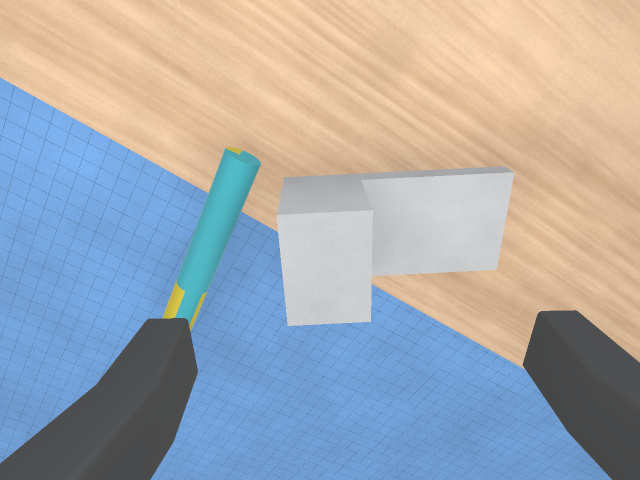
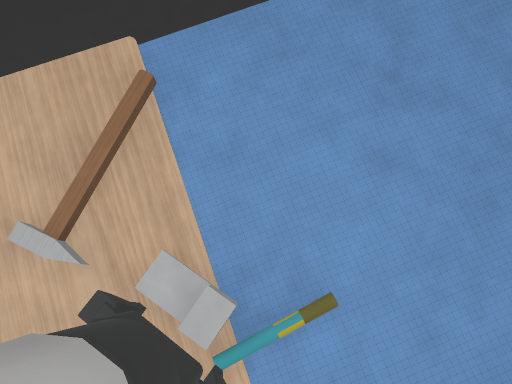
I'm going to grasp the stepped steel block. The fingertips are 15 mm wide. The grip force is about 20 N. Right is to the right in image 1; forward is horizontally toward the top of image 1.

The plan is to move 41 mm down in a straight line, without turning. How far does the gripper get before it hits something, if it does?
All the way
